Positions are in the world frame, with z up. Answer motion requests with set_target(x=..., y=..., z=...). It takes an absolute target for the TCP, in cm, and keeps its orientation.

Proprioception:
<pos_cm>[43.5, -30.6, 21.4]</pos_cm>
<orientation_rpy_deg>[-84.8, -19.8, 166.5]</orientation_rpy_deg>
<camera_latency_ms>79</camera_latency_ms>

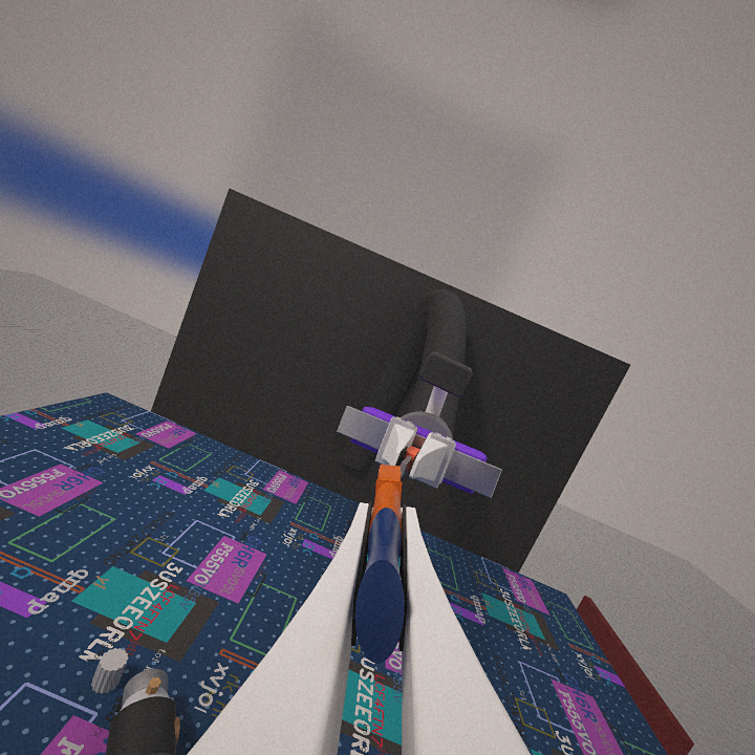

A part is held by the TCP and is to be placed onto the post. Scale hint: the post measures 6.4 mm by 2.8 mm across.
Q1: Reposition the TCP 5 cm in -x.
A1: set_target(x=38.5, y=-30.6, z=21.4)
